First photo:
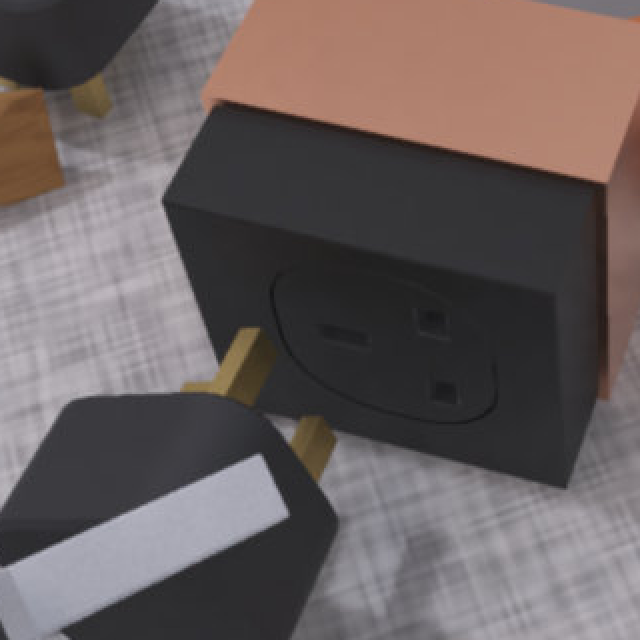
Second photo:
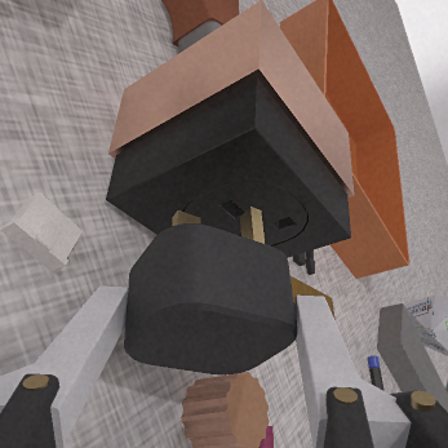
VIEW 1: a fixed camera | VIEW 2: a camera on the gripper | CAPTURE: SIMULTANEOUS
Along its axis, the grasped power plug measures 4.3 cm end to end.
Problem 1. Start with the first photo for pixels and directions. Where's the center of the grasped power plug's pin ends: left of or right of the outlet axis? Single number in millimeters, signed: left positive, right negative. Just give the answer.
+18.7
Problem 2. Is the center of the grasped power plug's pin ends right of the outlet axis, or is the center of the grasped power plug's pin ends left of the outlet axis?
Left
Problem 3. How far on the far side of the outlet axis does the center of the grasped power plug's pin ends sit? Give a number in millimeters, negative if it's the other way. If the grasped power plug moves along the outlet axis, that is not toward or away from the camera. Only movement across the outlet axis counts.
+7.2
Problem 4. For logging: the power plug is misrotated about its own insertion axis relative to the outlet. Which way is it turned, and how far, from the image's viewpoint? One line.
counterclockwise 22.5 degrees
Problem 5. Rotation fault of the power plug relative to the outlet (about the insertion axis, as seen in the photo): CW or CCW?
CCW
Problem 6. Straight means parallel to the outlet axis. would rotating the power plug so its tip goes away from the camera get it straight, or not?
no
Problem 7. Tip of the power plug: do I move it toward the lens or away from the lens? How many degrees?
Toward the lens, 6.8°
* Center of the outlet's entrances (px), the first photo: [384, 347]
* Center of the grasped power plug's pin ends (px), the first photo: [245, 385]
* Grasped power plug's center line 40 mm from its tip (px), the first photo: [140, 585]
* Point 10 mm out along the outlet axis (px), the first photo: [363, 396]
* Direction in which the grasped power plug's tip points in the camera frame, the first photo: [0.27, -0.69, 0.67]
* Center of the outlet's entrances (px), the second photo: [245, 220]
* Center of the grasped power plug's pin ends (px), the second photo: [207, 223]
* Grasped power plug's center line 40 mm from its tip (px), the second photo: [211, 335]
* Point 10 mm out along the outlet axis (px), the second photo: [243, 243]
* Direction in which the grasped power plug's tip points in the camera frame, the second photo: [-0.08, -0.84, 0.53]
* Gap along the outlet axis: 13.4 mm
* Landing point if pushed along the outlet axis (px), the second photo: [210, 191]
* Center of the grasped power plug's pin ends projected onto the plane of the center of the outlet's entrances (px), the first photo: [276, 321]
